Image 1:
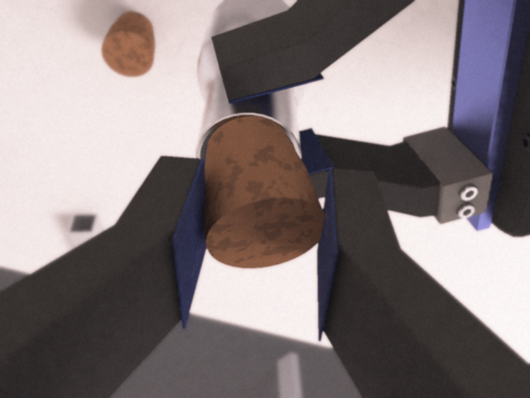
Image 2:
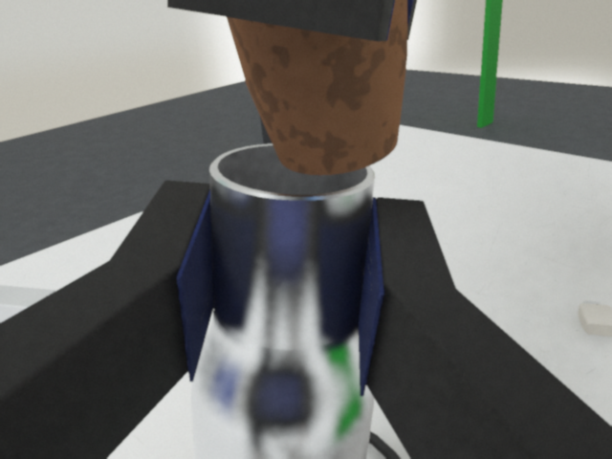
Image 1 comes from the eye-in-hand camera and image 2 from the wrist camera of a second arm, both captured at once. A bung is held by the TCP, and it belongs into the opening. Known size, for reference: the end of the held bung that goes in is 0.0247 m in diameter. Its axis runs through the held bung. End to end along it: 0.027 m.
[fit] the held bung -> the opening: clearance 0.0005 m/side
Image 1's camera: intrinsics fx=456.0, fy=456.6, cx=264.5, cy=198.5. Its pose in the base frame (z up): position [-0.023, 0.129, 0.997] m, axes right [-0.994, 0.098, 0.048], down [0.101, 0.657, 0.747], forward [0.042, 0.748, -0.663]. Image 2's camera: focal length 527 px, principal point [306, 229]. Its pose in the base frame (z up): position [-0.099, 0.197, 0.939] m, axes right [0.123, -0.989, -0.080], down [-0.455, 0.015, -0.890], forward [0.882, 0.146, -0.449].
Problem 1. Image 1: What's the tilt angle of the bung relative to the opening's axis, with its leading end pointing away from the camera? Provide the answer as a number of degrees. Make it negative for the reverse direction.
-10

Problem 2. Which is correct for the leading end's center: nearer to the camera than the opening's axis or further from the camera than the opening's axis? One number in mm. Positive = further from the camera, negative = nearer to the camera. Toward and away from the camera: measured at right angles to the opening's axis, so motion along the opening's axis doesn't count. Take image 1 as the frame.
-7.4

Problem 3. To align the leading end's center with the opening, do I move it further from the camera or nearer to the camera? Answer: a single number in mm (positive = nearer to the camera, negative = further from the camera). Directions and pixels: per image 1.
-7.4

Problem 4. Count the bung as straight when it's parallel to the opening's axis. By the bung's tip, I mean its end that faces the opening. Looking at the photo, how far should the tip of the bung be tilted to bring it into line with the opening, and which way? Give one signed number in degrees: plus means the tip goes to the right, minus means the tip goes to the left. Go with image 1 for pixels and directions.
11°

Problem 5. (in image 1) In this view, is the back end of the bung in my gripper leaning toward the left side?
No
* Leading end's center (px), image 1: [246, 146]
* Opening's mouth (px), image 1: [248, 159]
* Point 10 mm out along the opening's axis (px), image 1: [247, 183]
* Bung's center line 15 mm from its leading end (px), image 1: [257, 193]
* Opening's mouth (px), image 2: [293, 166]
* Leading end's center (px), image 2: [337, 145]
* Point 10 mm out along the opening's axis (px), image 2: [295, 108]
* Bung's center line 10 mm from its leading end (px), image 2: [328, 87]
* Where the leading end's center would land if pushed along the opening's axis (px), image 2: [335, 171]
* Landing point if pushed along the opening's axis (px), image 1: [247, 136]

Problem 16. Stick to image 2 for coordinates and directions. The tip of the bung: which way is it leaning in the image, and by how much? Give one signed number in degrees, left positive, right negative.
-12°

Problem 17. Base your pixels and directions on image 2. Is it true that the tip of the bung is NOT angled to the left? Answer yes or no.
yes
